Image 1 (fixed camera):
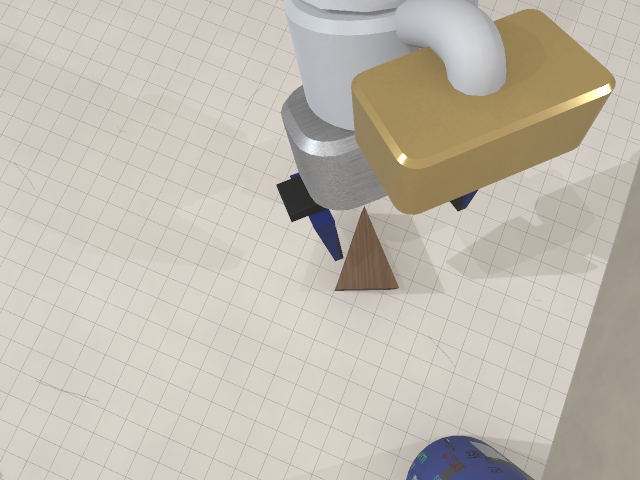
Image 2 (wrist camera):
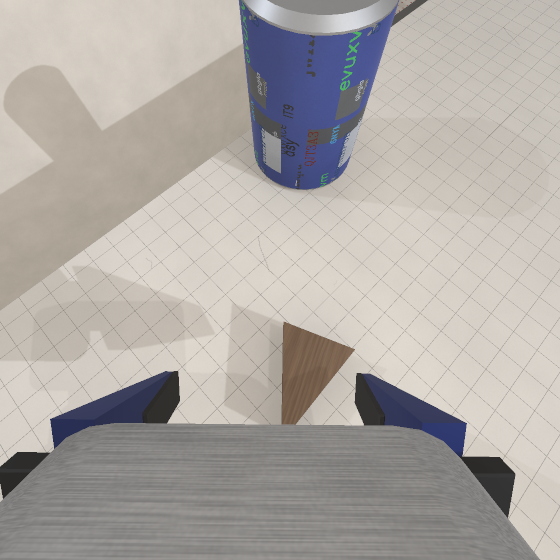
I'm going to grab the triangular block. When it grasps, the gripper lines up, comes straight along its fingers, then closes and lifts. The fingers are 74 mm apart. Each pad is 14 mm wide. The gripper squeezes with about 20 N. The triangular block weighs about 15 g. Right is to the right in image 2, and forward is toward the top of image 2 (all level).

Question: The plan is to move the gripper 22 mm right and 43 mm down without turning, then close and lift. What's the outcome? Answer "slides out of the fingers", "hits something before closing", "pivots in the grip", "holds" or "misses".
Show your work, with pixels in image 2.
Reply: Open fingertips: [244, 386] and [376, 387]
Their height above the table: 9 mm
Way in: clear.
The fingers overlap it by 18 mm from their tips.
Width at the pads: 26 mm
Once gripped, the pads press on it about 20° from head-on.
Weight: about 15 g
Center of mass: [305, 369]
The pads can hold that.
Answer: holds
